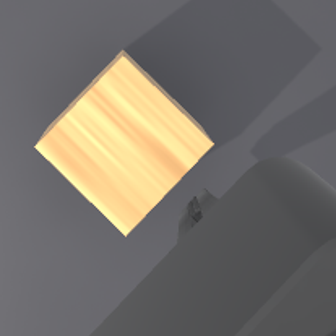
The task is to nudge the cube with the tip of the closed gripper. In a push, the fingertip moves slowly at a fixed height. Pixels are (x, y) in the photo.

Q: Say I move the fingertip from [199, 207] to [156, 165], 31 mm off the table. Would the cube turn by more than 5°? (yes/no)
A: no
